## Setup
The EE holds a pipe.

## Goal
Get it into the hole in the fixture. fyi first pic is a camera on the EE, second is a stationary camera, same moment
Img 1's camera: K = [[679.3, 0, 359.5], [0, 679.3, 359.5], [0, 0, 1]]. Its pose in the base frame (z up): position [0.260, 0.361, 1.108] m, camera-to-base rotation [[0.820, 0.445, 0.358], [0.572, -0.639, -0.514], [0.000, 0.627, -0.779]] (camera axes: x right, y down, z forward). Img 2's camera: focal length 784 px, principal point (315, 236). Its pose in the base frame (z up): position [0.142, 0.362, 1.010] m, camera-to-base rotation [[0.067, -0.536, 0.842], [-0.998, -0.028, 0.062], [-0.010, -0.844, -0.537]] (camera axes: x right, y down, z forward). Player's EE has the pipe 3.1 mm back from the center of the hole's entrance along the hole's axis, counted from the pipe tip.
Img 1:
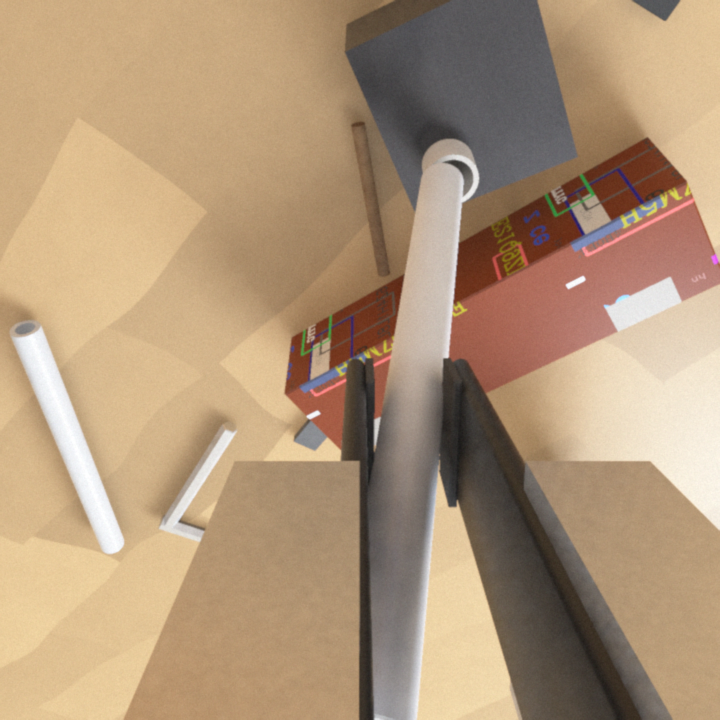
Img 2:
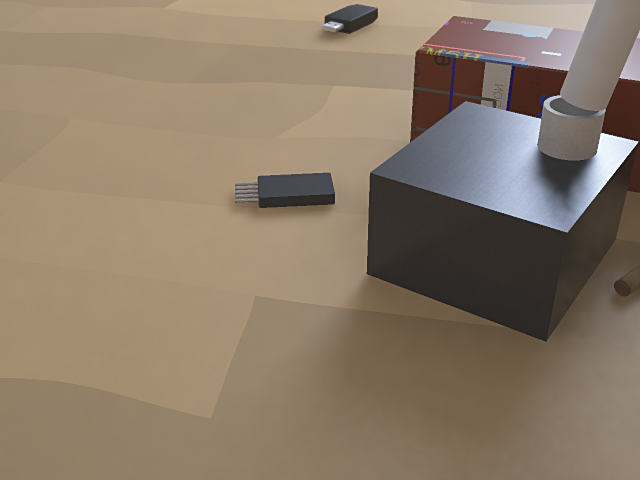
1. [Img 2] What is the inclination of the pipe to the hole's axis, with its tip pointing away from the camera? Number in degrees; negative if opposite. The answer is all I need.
0
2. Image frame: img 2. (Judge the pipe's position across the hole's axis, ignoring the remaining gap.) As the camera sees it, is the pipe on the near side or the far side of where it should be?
the near side
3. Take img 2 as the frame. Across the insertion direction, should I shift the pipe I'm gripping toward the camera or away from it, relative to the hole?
I should shift it away from the camera.
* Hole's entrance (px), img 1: (451, 180)
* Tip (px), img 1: (442, 182)
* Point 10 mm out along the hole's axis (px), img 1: (455, 196)
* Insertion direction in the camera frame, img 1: [0.00, -0.63, 0.78]
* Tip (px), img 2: (583, 99)
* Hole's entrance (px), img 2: (574, 106)
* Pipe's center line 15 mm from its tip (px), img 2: (607, 40)
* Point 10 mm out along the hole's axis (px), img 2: (581, 67)
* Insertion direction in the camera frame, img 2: [0.01, 0.84, 0.54]
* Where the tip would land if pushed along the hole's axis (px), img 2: (581, 111)
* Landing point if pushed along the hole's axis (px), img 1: (441, 177)
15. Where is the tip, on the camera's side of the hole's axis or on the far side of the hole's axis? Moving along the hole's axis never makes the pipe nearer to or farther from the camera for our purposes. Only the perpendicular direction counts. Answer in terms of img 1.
Camera's side
